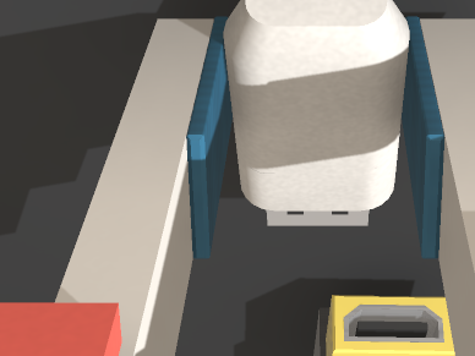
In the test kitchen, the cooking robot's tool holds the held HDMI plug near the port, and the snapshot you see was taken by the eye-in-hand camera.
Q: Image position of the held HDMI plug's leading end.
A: (317, 212)
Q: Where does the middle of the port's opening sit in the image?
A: (393, 323)
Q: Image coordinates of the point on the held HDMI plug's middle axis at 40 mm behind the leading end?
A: (316, 41)
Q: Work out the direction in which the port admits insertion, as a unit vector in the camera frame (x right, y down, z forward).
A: [-0.06, 0.59, 0.80]
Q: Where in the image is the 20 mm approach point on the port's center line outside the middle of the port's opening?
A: (408, 264)
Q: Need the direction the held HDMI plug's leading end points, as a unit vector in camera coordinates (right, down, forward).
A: [0.00, 0.57, 0.82]
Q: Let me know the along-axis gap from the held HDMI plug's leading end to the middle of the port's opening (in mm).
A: 28 mm
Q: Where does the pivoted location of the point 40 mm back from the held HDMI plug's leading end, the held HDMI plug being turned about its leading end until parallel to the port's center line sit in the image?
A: (336, 32)
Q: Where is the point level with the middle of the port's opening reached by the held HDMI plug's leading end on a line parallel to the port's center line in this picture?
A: (308, 301)
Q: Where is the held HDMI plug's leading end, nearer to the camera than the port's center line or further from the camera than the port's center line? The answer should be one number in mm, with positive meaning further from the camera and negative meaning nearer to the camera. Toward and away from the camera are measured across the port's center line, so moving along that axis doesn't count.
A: 1
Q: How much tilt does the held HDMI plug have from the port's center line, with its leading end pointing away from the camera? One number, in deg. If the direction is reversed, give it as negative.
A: 2
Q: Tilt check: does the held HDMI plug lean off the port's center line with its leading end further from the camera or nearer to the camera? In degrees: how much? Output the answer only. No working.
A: Further, 2°
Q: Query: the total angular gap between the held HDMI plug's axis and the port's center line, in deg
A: 4°
